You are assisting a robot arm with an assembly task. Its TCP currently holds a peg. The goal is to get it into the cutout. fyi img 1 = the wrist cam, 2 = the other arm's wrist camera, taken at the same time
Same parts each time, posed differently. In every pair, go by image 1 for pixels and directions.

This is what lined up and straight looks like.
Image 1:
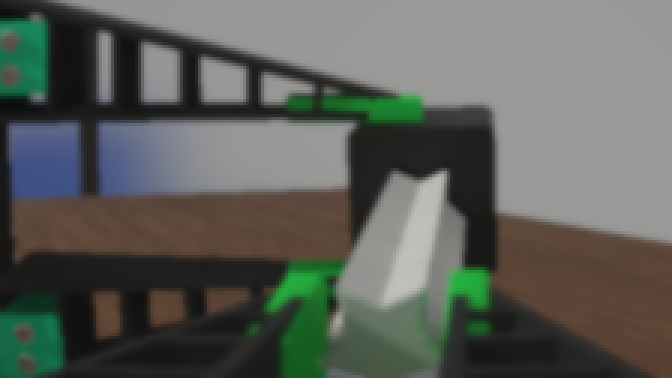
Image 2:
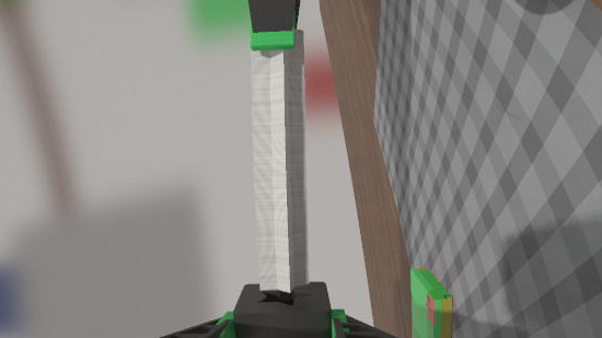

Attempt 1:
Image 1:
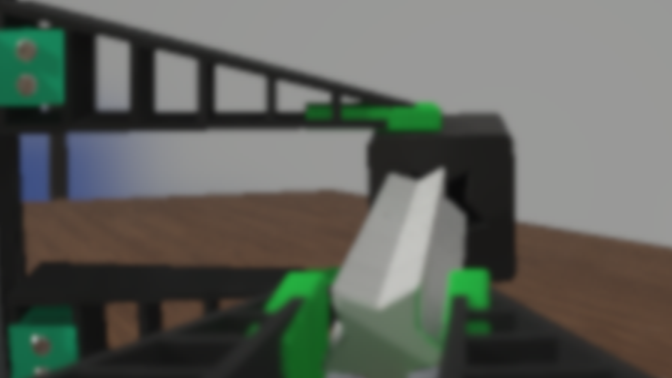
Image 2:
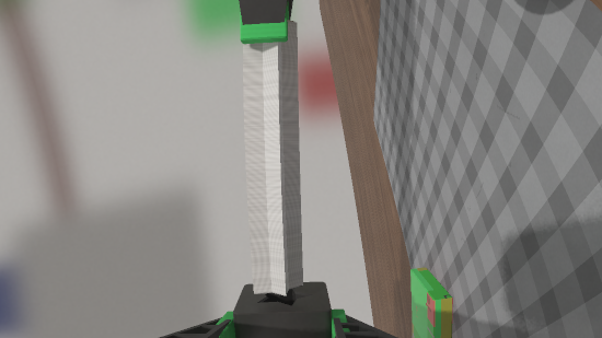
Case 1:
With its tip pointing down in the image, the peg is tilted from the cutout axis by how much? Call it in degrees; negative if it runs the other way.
0
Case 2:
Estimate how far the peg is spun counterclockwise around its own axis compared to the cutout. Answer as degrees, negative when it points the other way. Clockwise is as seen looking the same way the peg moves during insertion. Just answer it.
5
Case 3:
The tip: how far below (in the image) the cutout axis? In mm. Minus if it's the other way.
-2
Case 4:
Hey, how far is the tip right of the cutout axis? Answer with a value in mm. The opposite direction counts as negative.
-5

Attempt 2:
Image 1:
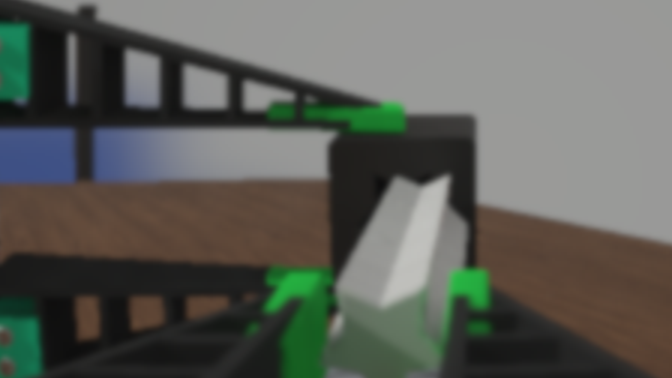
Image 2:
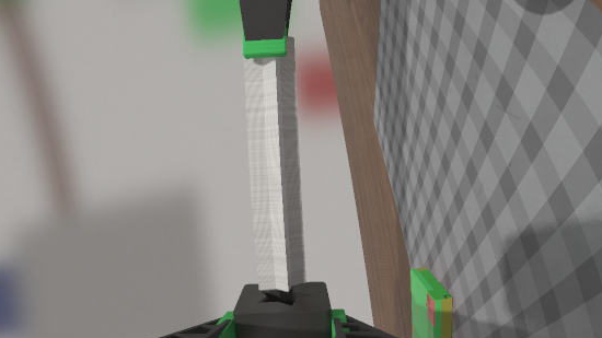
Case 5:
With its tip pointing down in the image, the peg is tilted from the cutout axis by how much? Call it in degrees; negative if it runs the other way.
1
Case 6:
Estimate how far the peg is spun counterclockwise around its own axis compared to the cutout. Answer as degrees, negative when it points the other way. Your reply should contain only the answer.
1
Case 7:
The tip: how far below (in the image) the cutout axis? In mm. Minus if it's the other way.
-1
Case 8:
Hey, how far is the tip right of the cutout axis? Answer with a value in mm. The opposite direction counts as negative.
5

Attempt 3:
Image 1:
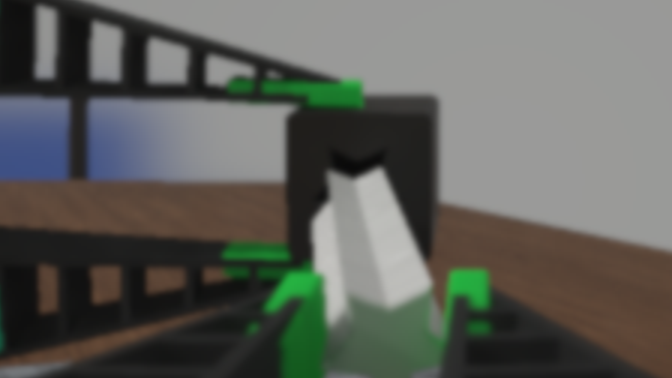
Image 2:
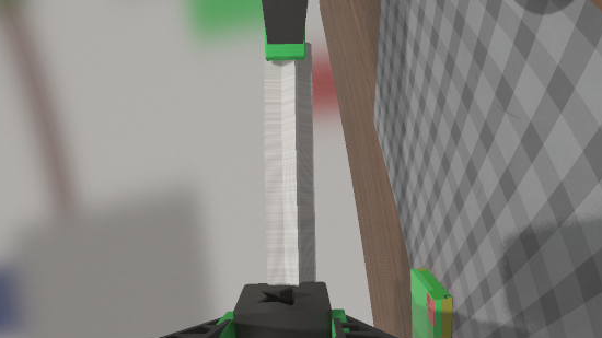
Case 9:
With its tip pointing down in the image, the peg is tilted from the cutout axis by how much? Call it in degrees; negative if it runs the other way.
0
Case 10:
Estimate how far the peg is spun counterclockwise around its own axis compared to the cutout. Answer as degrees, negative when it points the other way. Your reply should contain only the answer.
2
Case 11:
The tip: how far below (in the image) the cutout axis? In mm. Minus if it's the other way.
3

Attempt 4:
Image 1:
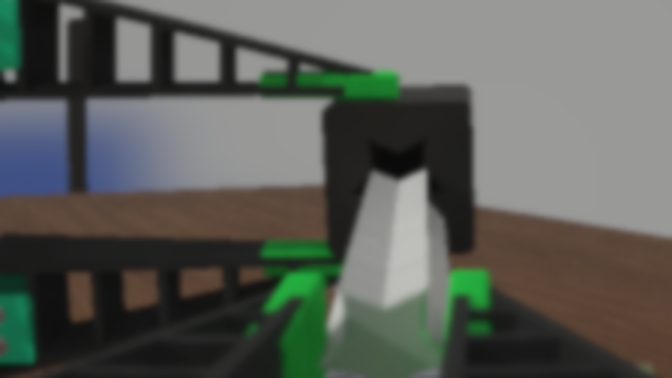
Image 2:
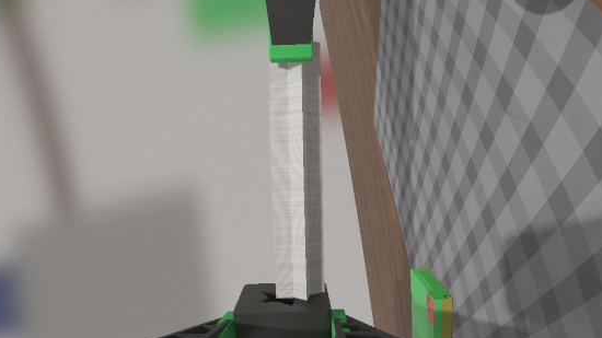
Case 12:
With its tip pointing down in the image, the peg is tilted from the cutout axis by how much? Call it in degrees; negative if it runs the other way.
0
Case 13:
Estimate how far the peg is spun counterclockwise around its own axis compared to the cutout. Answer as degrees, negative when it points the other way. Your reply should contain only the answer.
0
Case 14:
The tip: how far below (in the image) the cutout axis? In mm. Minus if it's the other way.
6
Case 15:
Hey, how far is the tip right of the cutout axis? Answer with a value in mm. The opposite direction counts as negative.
0

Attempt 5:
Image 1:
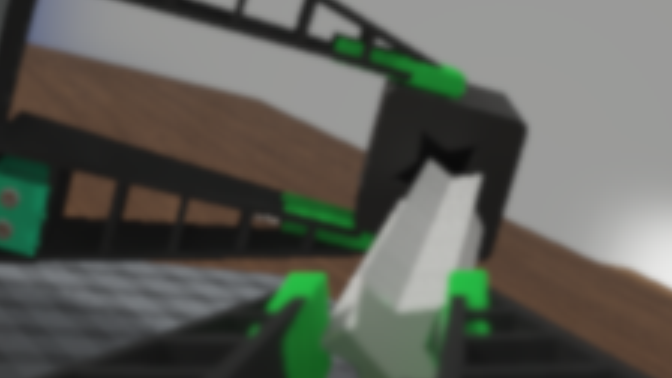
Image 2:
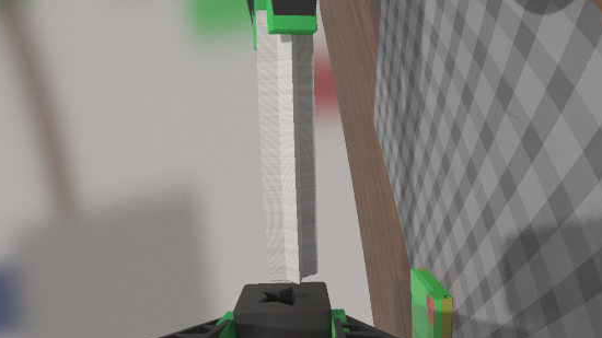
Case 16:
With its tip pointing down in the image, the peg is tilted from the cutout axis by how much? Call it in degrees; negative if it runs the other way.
3
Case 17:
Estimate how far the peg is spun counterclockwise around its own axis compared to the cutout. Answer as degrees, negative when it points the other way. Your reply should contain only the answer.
-1
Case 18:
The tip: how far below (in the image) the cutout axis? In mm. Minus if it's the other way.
4
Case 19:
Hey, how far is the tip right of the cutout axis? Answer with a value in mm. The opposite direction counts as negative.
1
